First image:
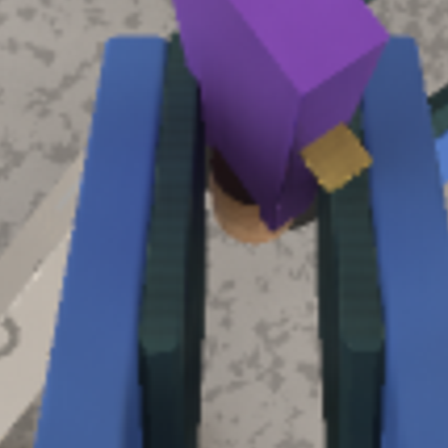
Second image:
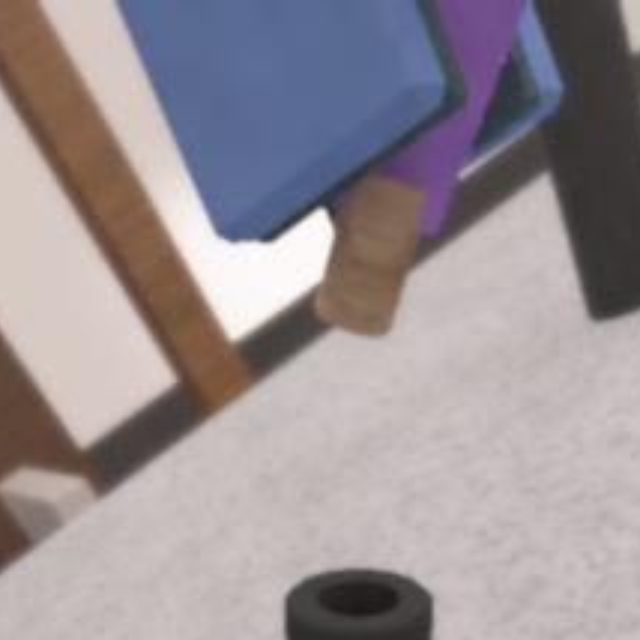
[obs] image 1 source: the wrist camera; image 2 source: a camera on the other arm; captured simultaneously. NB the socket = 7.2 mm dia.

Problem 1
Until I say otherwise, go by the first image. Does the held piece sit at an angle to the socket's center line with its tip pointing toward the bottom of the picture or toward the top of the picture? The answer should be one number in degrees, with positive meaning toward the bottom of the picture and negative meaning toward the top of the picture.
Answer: +18

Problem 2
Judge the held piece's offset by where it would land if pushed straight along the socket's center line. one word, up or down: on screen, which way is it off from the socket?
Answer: down

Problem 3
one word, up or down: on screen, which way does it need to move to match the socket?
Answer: up
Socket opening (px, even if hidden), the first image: (275, 158)
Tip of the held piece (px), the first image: (254, 203)
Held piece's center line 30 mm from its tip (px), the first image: (261, 68)
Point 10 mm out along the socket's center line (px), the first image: (284, 161)
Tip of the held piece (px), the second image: (352, 319)
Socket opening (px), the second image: (358, 597)
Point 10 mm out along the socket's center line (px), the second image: (358, 486)
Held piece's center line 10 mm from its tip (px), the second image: (388, 189)
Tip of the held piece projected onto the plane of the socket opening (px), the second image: (353, 576)
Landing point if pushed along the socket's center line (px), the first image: (239, 191)
